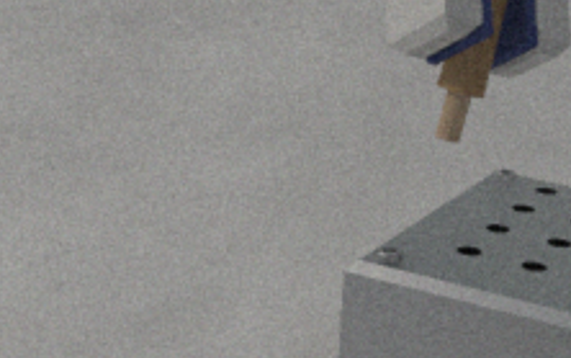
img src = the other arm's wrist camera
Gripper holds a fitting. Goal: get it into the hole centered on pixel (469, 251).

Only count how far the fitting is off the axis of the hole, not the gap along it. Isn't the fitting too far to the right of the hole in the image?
No
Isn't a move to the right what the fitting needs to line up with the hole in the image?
Yes
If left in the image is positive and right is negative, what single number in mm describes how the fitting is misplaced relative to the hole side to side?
+5 mm
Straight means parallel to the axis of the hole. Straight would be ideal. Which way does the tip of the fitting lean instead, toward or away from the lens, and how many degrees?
Toward the lens, 7°
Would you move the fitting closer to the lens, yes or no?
No
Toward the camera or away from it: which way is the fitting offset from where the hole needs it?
Toward
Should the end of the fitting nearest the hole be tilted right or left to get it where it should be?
right
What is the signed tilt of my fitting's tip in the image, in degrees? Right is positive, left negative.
-10°
